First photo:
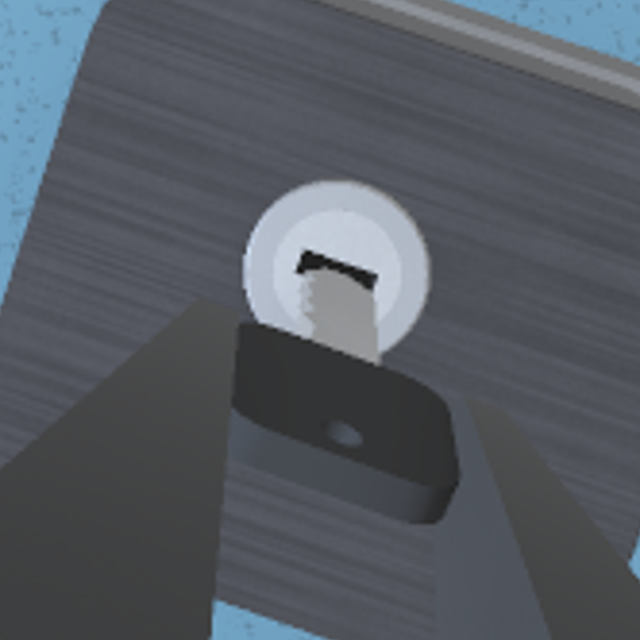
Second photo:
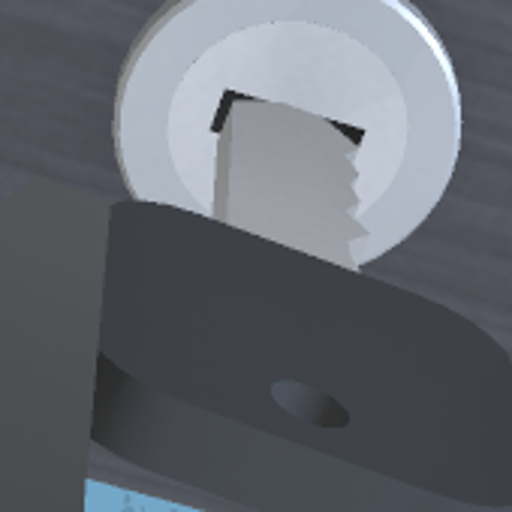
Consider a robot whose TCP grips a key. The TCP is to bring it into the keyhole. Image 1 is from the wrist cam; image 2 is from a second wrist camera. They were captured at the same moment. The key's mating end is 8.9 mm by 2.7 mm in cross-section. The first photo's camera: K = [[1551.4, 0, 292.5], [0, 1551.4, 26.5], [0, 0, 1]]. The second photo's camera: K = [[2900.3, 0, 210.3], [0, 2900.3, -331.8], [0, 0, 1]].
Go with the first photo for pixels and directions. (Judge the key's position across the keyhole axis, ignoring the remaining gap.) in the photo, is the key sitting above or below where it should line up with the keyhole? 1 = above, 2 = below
2
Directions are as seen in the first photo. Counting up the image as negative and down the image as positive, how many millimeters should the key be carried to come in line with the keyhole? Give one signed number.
-0.7 mm
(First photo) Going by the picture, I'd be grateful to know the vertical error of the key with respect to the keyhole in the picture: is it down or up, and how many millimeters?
Down, 0.7 mm
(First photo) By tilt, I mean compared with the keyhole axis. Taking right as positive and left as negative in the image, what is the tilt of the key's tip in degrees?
-2.0°
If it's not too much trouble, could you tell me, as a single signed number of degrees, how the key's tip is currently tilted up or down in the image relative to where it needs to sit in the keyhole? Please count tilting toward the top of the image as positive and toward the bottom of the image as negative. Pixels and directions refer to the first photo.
+7.2°
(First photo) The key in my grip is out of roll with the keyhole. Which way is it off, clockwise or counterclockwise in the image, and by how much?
Clockwise, by 2.5°.
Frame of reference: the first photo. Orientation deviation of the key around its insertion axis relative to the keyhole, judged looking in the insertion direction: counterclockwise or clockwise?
clockwise
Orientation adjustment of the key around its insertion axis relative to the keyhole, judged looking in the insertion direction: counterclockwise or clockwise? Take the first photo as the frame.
counterclockwise
